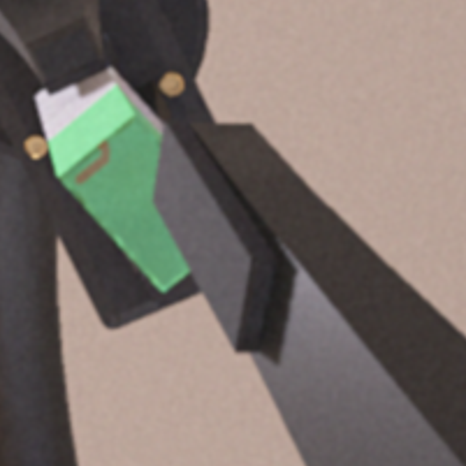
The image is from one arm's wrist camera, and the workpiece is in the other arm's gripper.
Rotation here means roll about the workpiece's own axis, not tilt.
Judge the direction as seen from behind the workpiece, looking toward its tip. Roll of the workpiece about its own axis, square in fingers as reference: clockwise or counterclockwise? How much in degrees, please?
clockwise, 15°
